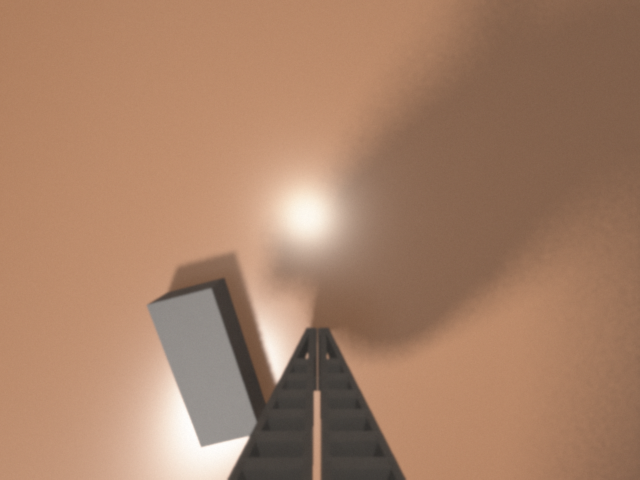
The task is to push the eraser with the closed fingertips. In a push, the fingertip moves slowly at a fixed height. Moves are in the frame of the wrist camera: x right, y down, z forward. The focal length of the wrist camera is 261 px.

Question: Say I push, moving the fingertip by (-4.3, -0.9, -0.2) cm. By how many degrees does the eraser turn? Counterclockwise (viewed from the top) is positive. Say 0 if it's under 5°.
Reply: 32
